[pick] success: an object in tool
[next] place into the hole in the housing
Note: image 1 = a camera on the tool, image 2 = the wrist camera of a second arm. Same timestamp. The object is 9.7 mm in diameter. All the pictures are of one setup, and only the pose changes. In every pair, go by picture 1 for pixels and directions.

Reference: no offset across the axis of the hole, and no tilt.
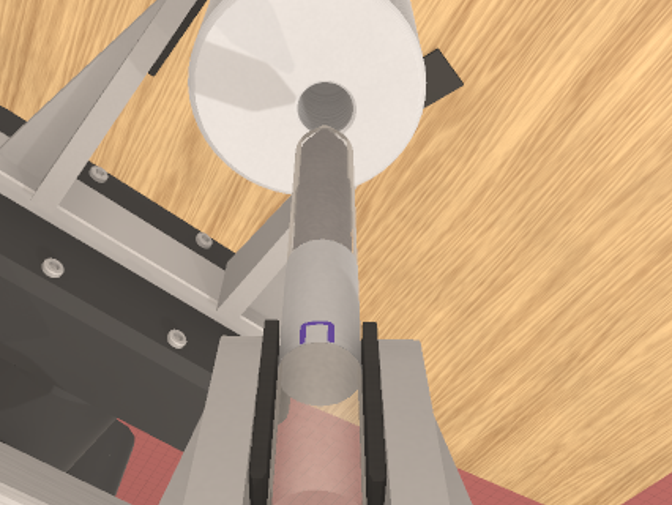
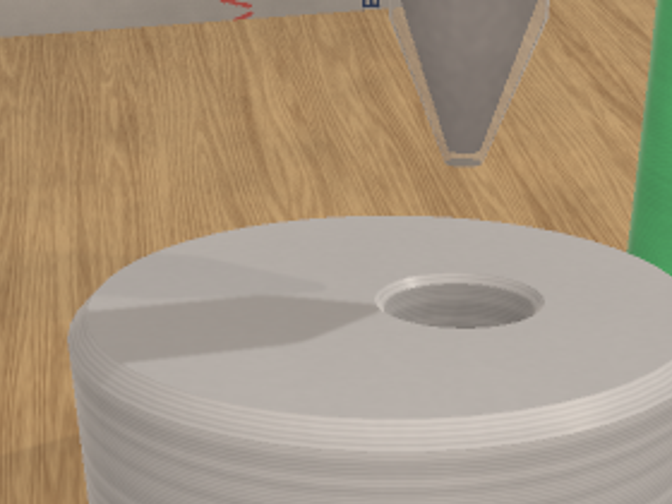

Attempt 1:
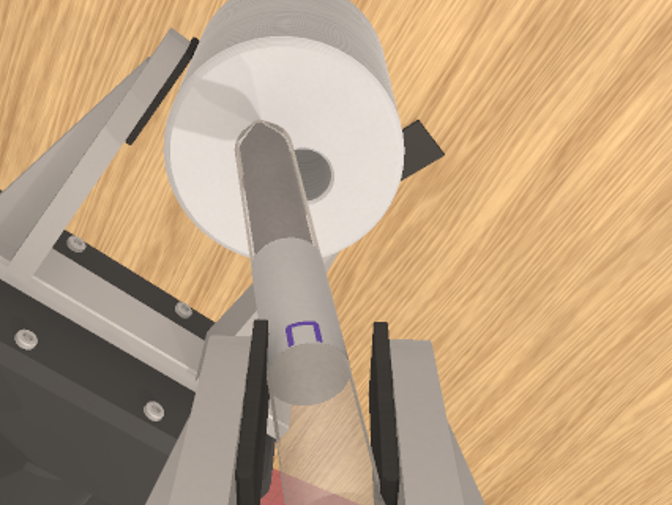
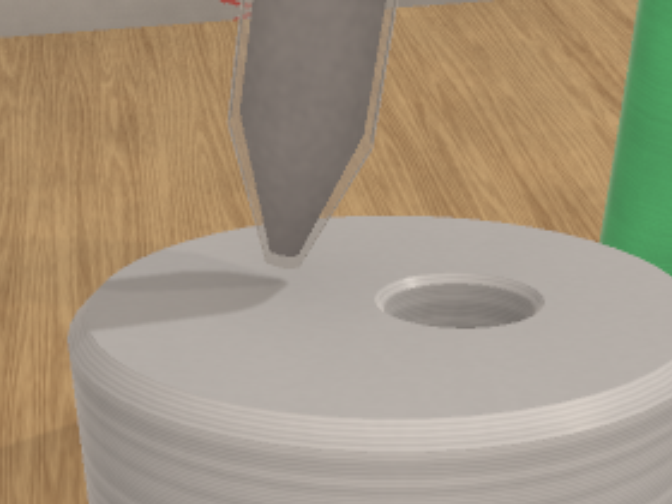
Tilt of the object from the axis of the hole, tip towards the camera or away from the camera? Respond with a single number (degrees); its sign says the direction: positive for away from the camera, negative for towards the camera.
-5
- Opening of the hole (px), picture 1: [302, 176]
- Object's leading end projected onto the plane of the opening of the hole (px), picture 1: [259, 122]
